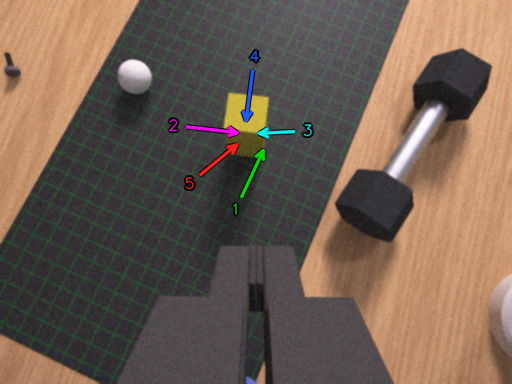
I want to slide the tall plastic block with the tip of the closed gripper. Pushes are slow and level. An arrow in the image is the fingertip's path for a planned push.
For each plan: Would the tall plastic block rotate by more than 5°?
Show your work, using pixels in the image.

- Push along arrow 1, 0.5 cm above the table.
Center of mass: [247, 128]
Path: [241, 196] to [263, 150]
Looking along the push, its line passes 1.9 cm right of the center of mass.
Pushing on the right turns it counterclockwise.
Answer: Yes.
